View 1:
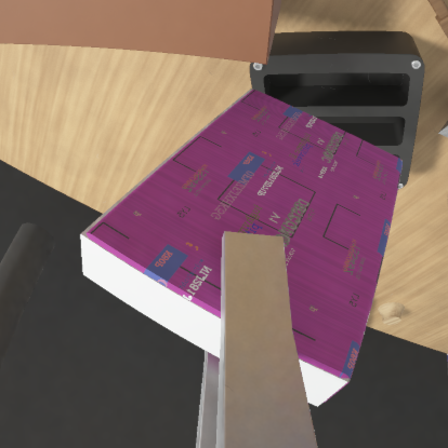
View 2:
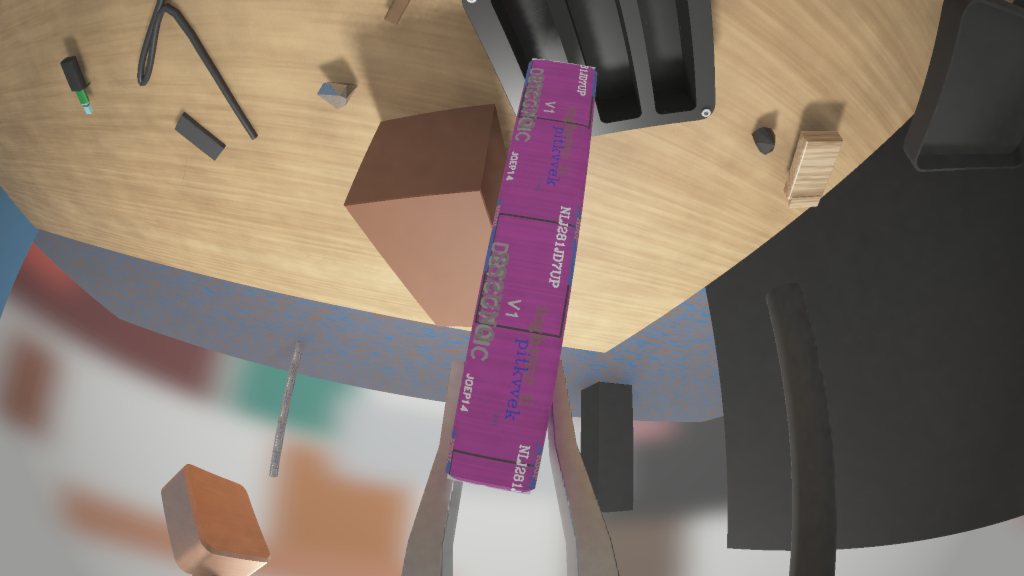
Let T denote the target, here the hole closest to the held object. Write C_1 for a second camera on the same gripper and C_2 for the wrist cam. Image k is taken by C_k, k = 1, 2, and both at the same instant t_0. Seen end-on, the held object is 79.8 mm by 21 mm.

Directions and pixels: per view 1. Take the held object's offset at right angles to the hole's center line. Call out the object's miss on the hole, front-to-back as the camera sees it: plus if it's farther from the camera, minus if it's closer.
+1.9 mm

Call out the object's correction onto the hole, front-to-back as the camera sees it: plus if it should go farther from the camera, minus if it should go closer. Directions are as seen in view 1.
-1.9 mm

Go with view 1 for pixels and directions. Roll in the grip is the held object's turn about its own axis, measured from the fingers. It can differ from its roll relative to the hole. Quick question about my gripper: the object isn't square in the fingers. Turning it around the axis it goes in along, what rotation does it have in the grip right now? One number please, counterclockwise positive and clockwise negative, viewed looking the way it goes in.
2.8°

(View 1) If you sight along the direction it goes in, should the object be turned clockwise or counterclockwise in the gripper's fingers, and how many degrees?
Clockwise, 2.8 degrees

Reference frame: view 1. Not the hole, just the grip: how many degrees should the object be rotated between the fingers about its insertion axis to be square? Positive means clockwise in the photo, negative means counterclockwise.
2.8°

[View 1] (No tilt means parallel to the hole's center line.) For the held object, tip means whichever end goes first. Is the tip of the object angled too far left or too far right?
Too far right

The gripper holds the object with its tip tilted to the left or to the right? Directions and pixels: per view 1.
The tip is tilted to the right.

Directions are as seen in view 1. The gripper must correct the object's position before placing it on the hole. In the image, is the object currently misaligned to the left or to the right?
To the left

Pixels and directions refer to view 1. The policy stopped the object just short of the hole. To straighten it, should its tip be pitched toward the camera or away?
Its tip should be pitched toward the camera.

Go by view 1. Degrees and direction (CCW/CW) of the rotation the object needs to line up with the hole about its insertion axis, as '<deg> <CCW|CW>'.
20.6 CCW
